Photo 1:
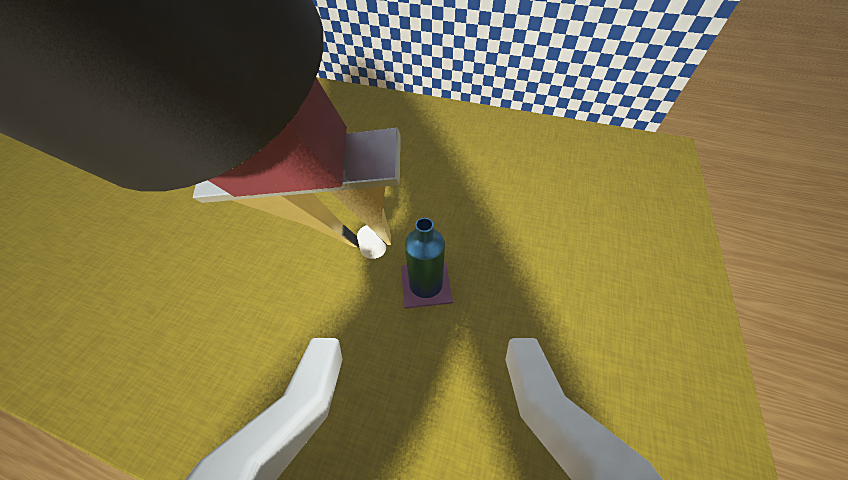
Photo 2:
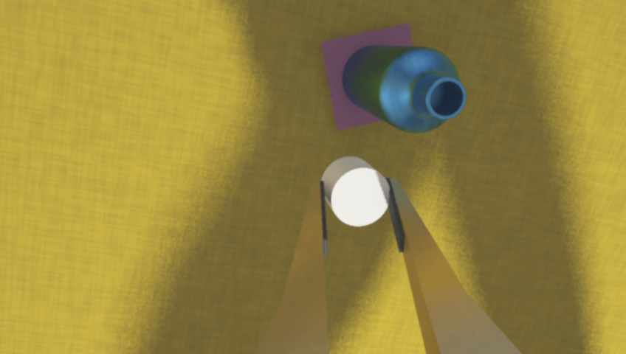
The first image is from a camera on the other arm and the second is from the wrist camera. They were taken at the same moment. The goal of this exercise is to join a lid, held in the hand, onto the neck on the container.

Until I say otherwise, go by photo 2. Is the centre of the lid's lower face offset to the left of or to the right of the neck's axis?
Left
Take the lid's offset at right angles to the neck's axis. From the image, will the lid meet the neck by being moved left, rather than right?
No
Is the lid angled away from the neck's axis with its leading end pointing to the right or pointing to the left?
Left
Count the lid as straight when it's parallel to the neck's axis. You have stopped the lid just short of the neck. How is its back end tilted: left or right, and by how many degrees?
Right, 2°
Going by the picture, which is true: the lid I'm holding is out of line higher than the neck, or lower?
lower
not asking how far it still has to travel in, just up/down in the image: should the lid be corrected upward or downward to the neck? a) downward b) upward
b
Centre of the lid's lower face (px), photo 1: (373, 248)
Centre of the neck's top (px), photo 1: (424, 224)
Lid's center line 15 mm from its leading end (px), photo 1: (371, 235)
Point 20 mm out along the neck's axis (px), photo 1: (423, 207)
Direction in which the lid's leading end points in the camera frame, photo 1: [-0.02, 0.59, 0.80]
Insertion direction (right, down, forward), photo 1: [0.02, 0.59, 0.80]
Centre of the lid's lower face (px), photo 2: (348, 183)
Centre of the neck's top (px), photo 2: (446, 98)
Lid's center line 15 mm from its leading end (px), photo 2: (360, 196)
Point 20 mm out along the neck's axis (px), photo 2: (474, 106)
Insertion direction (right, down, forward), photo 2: [-0.15, -0.28, 0.95]
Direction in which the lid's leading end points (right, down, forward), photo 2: [-0.19, -0.27, 0.94]
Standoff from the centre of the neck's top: 3.6 mm
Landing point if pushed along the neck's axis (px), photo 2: (345, 180)
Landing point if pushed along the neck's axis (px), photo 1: (374, 250)
